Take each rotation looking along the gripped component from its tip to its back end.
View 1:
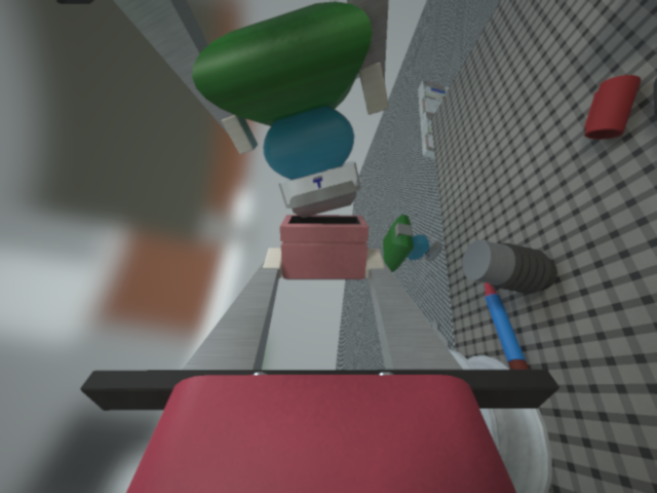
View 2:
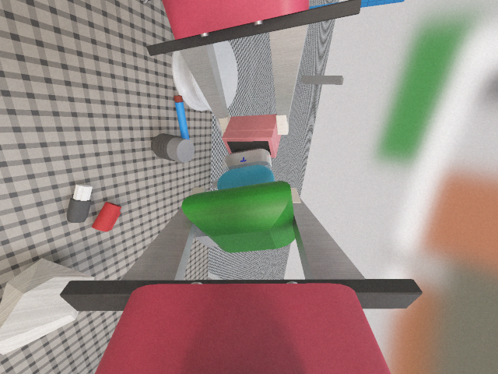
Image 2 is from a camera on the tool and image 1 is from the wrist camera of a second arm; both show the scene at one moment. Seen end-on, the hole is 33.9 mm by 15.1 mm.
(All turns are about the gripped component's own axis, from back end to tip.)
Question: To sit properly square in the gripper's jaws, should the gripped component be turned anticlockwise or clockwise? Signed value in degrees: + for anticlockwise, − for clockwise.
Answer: 15
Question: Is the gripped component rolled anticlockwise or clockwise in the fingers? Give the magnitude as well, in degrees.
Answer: clockwise, 15°
